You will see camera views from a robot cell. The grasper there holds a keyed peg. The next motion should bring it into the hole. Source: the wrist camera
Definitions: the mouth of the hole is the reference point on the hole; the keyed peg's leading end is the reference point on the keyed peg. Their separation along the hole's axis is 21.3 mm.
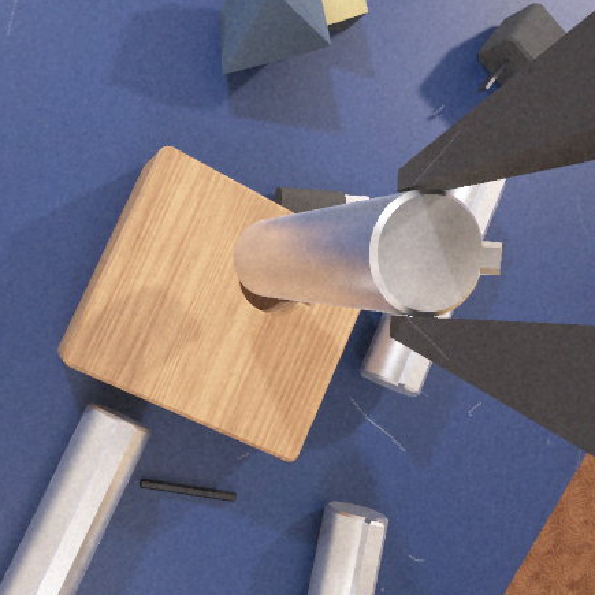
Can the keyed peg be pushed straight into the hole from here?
Not yet. Tilt the keyed peg's tail end 3 degrees toward the top of the picture, pivoting on its tip. Turn it 22 degrees clockwise, as seen from its tail end. Move the keyed peg 6.6 mm toward the bottom of the picture and 9.5 mm further from the camera. Then guide it straight in.
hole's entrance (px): (275, 276)
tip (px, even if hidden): (269, 258)
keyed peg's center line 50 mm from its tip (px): (329, 256)
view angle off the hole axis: 21 degrees
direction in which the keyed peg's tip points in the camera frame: [-0.25, -0.07, 0.97]
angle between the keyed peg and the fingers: 3 degrees
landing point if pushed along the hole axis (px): (249, 261)
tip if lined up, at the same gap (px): (297, 274)
